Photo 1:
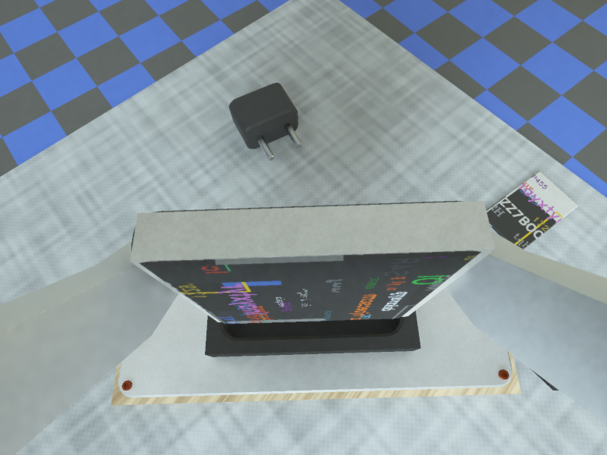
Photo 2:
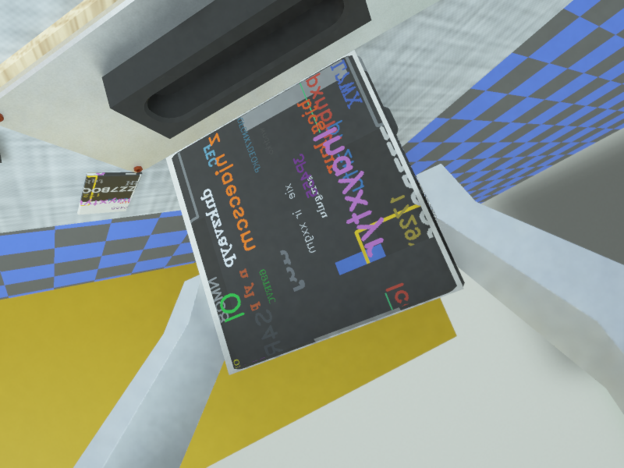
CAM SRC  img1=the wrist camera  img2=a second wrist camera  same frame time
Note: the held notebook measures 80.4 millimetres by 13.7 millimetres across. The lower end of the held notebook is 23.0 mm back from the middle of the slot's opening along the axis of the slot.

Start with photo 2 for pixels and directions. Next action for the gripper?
It's lined up and straight, so guide it straight in.
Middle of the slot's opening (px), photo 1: [311, 315]
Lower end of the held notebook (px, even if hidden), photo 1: [310, 305]
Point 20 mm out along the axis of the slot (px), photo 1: [310, 306]
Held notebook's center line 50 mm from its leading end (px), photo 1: [309, 272]
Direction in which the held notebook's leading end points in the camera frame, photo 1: [0.02, 0.39, 0.92]
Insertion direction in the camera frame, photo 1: [0.02, 0.39, 0.92]
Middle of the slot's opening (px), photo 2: [243, 63]
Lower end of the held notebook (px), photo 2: [261, 114]
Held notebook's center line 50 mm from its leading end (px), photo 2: [307, 237]
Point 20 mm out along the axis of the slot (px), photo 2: [259, 107]
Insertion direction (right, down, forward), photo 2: [-0.34, -0.91, 0.24]
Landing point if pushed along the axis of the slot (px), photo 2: [243, 63]
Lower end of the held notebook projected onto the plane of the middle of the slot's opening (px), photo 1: [311, 315]
